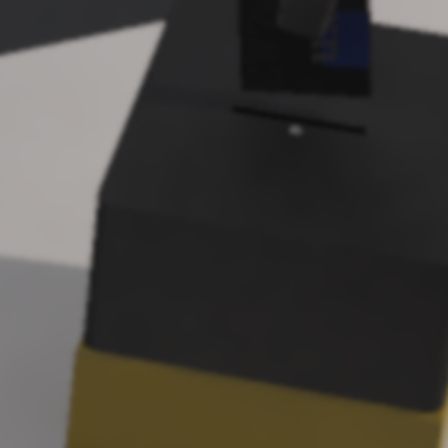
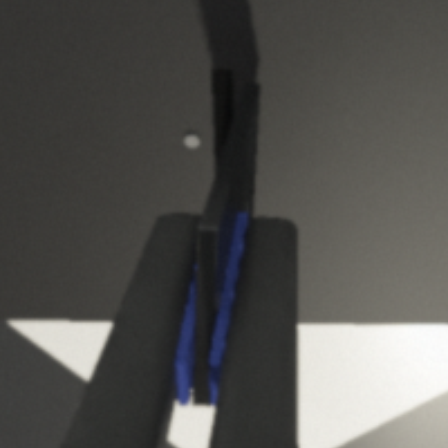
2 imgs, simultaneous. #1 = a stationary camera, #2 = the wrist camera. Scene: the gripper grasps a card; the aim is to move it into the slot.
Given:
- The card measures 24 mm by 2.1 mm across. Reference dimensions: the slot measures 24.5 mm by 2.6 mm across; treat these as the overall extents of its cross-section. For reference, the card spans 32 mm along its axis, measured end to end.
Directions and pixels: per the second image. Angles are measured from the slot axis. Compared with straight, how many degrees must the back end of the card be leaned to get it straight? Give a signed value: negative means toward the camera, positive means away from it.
+8°
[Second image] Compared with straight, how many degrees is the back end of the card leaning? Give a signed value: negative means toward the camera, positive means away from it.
-8°
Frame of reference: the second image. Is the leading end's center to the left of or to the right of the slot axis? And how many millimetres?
4.0 mm right
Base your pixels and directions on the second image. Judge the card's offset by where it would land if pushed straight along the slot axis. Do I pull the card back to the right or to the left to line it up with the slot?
left
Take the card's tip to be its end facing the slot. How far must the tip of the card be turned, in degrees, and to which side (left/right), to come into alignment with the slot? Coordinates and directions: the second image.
2 degrees, left
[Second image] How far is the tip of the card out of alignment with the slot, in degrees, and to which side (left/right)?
2 degrees, right
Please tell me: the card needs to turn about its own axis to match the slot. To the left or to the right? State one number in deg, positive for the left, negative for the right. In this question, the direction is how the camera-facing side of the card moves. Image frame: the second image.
2
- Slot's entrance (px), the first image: [299, 119]
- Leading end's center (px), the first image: [306, 92]
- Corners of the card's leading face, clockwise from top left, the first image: [243, 85], [372, 93], [370, 98], [241, 91]
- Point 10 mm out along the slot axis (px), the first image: [306, 72]
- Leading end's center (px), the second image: [249, 159]
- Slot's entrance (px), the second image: [224, 140]
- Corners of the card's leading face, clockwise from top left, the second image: [245, 81], [261, 82], [252, 232], [237, 231]
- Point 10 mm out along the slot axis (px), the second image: [211, 190]
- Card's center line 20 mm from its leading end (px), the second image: [223, 250]
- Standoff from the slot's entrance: 3.4 mm
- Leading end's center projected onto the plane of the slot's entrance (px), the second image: [252, 142]
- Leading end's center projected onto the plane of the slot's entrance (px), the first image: [304, 108]
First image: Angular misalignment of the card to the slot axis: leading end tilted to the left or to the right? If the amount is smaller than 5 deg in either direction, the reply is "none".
Right
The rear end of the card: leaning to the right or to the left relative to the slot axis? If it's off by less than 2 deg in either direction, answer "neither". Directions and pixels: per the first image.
Left
